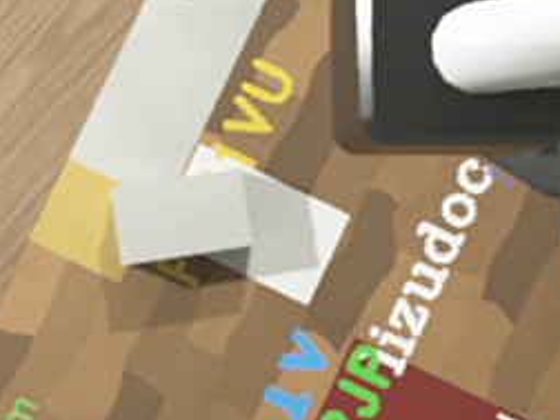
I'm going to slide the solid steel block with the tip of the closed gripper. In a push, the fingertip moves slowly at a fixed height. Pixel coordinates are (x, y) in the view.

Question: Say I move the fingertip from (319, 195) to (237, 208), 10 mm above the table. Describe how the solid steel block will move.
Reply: It slides along with almost no turn.
